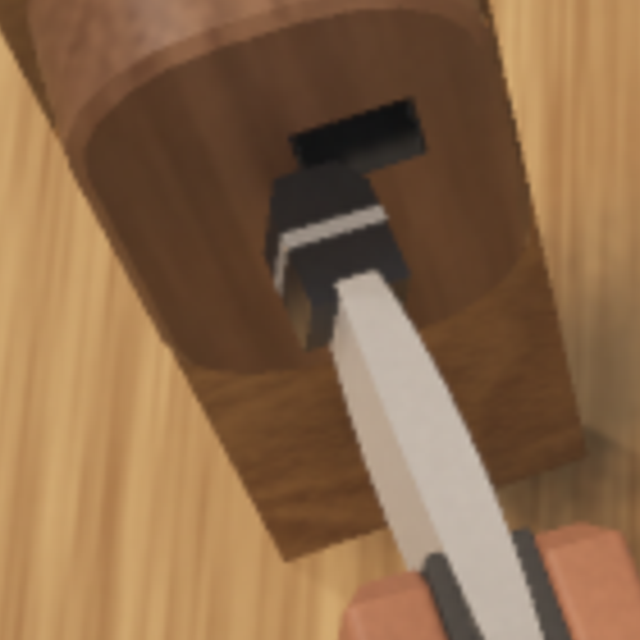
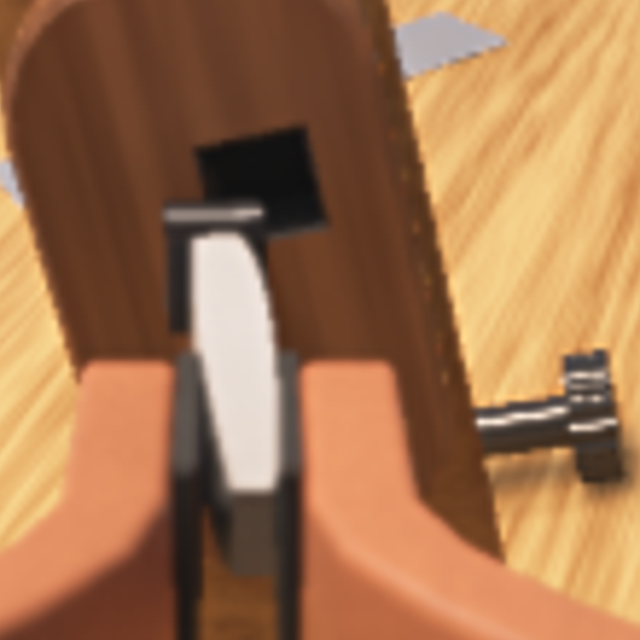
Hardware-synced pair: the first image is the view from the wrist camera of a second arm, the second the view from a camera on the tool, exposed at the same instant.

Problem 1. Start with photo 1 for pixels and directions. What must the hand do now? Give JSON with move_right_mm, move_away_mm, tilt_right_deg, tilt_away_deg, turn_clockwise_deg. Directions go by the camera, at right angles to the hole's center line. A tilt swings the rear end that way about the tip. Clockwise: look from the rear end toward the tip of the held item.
{"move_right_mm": 4.4, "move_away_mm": -2.2, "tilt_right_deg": -4, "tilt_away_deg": -2, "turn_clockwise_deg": -13}
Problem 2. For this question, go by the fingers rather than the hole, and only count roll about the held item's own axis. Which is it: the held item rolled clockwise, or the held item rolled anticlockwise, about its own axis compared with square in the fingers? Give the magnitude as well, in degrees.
0°
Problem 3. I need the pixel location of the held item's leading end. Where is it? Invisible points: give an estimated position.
(302, 184)
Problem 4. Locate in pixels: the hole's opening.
(359, 145)
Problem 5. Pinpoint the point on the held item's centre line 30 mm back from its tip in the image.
(470, 579)
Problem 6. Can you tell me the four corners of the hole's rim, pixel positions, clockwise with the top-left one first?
(293, 137), (408, 99), (423, 152), (312, 188)
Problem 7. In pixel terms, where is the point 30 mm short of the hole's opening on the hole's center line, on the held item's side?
(495, 547)
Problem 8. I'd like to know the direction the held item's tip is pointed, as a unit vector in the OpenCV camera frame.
[-0.43, -0.83, 0.36]
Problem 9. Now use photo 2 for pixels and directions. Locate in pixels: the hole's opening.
(261, 188)
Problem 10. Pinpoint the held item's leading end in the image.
(209, 229)
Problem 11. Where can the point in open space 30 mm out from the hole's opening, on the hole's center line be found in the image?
(260, 373)
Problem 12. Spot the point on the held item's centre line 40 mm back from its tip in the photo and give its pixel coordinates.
(250, 519)
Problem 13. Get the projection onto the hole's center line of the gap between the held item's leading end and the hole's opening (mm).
0 mm
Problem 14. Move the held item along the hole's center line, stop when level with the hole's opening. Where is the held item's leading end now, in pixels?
(209, 227)
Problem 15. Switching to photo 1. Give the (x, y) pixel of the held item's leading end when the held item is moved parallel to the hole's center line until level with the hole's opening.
(300, 179)
